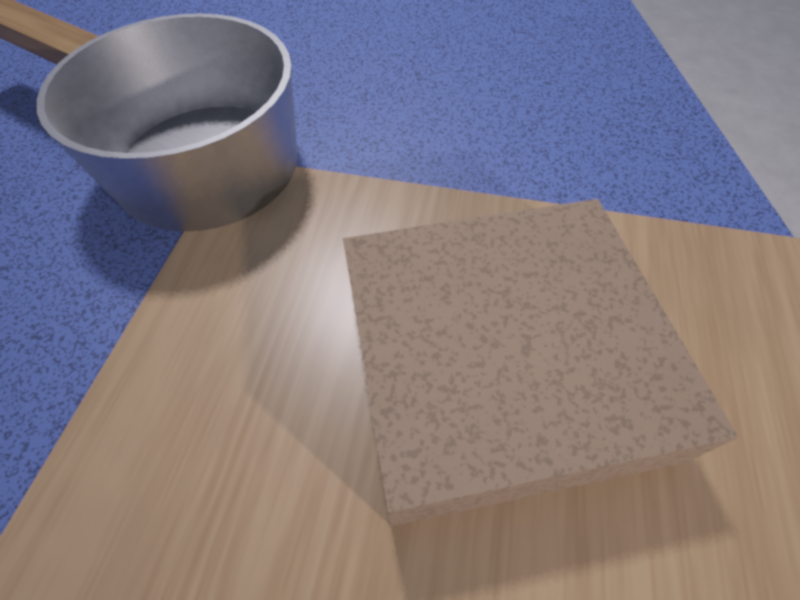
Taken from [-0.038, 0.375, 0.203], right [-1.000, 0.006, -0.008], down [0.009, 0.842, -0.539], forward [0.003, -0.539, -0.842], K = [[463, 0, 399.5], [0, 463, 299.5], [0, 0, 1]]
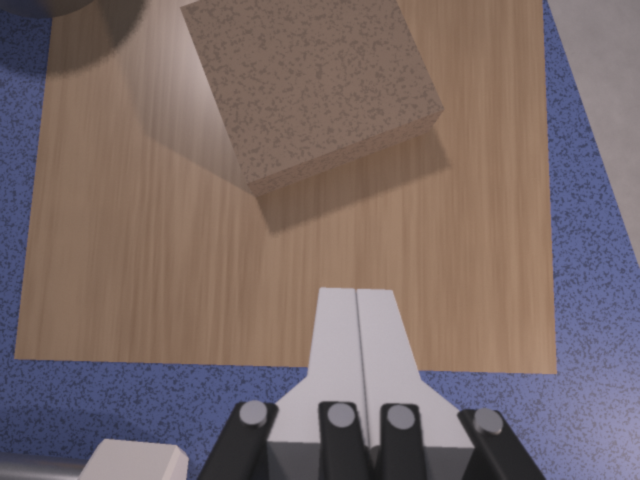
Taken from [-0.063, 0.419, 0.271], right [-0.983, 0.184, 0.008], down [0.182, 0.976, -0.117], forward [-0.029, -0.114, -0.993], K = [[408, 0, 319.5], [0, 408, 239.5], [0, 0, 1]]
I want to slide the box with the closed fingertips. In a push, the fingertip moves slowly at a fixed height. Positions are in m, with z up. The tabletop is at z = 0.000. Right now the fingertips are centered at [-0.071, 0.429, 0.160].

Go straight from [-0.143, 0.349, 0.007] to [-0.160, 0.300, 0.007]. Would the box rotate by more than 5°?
Yes
